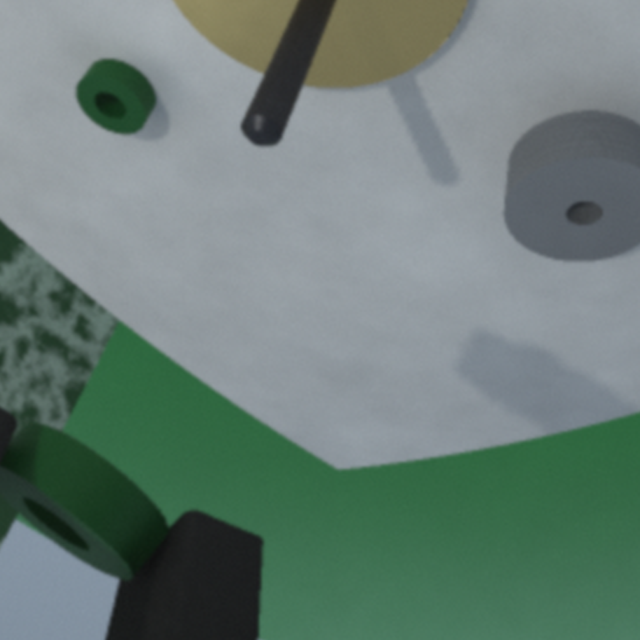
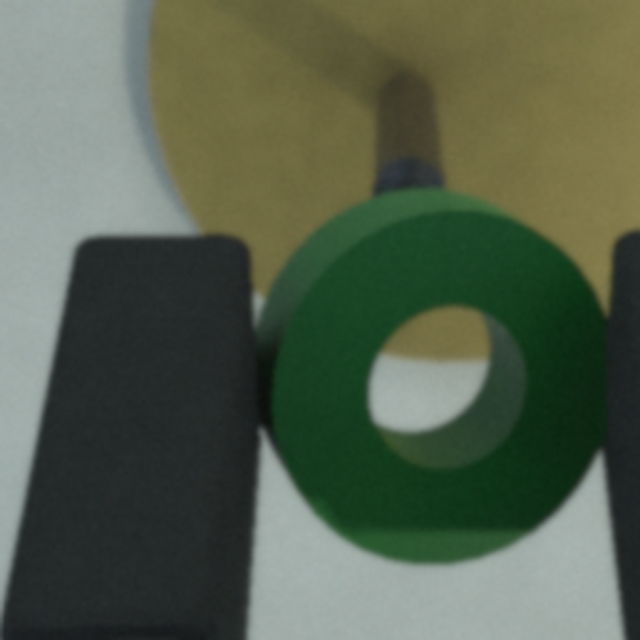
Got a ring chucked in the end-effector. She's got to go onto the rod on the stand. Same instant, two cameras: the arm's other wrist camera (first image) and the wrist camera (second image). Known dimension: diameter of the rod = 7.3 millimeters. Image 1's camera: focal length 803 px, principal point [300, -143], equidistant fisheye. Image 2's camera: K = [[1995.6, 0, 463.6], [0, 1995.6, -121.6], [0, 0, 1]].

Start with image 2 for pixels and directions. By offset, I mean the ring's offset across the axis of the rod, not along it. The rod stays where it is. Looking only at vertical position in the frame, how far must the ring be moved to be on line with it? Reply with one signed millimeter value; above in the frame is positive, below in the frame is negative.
-3.3 mm

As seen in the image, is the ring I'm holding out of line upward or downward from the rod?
upward

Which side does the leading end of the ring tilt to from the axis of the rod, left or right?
Left

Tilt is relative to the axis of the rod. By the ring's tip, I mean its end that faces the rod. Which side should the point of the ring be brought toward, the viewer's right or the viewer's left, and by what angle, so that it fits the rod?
The viewer's right, 14°

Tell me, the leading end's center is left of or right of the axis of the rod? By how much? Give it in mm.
0.1 mm right
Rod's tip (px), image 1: [258, 138]
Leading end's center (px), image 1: [94, 480]
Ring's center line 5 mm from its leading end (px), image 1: [70, 508]
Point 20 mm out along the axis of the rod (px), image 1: [219, 227]
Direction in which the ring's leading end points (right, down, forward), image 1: [0.46, -0.29, 0.84]
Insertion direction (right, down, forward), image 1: [0.26, -0.41, 0.87]
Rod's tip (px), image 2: [409, 197]
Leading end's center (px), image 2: [416, 355]
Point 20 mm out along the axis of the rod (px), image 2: [410, 247]
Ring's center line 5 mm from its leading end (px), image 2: [436, 375]
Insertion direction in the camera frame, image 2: [-0.03, -0.06, 1.00]
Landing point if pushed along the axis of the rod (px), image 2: [410, 164]
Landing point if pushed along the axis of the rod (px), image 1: [249, 147]

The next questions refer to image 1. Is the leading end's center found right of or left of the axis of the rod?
Left

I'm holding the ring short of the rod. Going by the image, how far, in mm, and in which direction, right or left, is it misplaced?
0.8 mm, left
